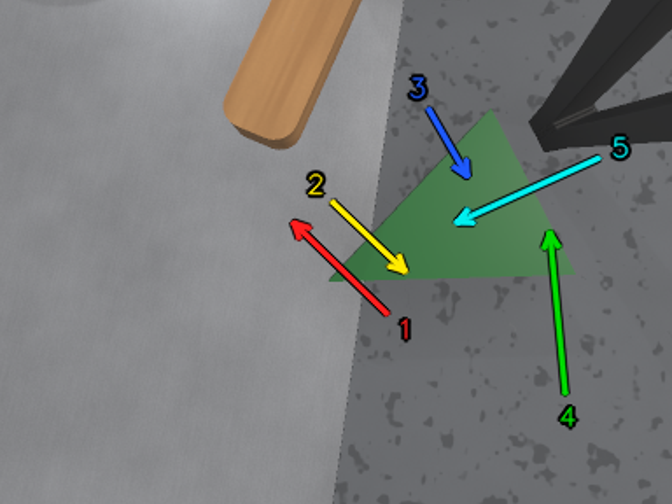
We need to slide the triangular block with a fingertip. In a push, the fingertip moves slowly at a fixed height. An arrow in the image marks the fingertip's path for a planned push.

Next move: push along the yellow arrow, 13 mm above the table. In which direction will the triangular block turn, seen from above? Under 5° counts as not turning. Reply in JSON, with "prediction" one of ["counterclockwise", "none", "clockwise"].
{"prediction": "counterclockwise"}
